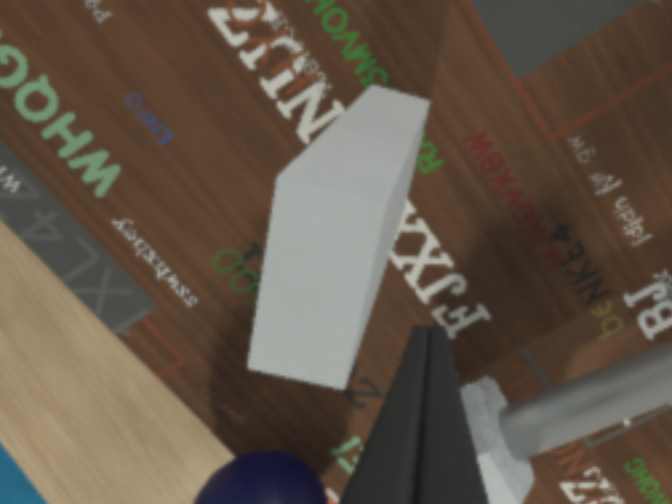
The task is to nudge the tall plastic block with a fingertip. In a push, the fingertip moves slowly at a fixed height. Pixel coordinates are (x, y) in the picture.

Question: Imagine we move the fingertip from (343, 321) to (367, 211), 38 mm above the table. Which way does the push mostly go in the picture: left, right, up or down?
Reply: up

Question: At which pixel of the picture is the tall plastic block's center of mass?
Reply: (361, 201)

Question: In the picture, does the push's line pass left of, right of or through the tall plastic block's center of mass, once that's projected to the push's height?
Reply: Through it

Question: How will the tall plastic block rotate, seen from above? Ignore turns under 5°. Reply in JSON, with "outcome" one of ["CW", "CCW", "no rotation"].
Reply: {"outcome": "no rotation"}
